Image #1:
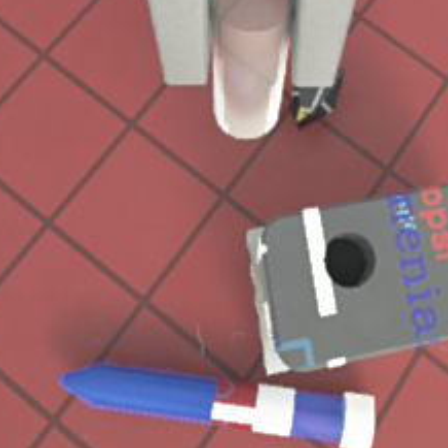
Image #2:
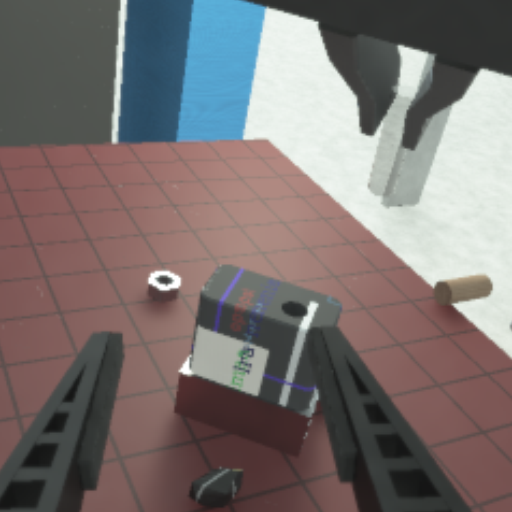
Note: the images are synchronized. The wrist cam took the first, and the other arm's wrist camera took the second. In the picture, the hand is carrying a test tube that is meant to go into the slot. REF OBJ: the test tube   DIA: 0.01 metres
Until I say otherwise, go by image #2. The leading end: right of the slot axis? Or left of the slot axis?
Right
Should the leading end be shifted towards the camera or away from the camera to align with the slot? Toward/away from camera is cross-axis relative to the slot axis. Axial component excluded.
Away
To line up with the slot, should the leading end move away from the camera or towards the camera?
Away
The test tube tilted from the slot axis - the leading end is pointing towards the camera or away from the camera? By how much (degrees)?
Away, 7°
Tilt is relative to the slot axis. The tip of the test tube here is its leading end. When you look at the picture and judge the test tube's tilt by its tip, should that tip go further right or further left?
The tip should go further left.
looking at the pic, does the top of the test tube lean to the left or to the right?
left
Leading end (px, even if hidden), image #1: (246, 110)
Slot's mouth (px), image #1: (349, 259)
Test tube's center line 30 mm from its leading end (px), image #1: (251, 26)
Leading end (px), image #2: (380, 190)
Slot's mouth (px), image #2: (294, 309)
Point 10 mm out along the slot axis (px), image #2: (299, 292)
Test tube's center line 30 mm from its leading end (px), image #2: (400, 115)
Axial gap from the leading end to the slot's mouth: 77.6 mm
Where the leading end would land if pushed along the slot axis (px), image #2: (330, 350)
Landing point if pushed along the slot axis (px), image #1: (245, 182)
